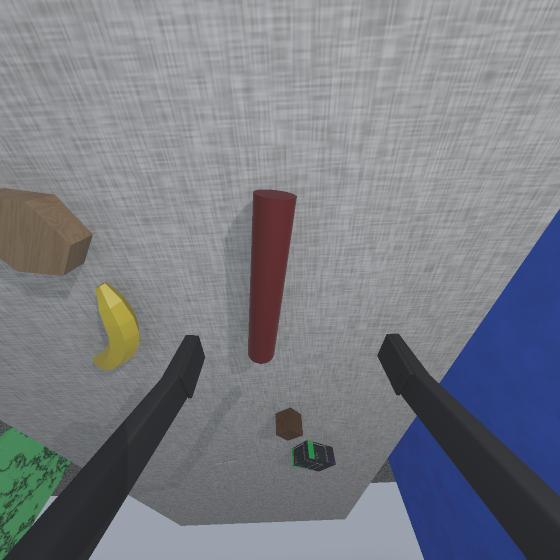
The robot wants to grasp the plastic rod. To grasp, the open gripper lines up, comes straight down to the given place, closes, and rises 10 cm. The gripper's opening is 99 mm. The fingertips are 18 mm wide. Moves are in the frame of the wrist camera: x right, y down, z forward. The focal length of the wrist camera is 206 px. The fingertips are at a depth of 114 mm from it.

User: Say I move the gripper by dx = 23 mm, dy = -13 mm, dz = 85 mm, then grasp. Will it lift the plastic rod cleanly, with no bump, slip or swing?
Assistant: No
